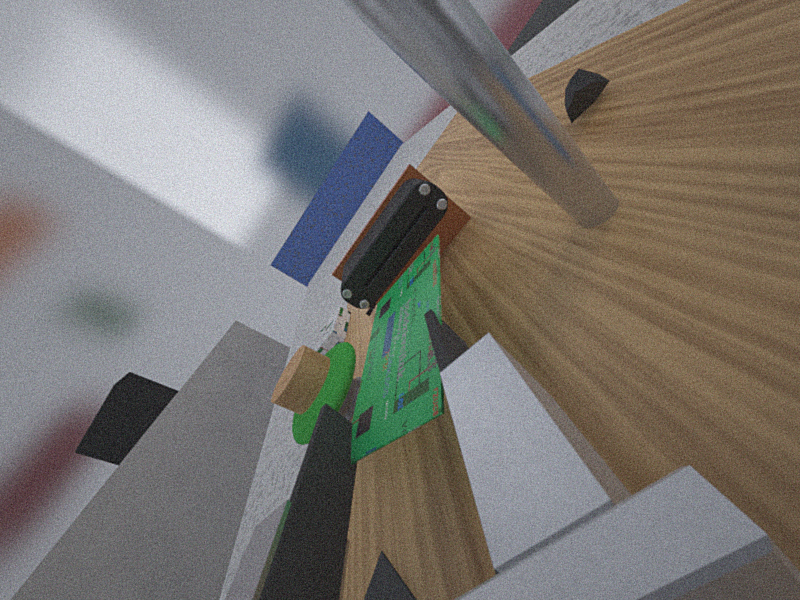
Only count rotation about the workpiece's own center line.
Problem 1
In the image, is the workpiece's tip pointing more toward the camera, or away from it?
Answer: away
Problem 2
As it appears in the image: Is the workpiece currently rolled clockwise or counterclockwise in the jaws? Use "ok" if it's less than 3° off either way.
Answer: counterclockwise
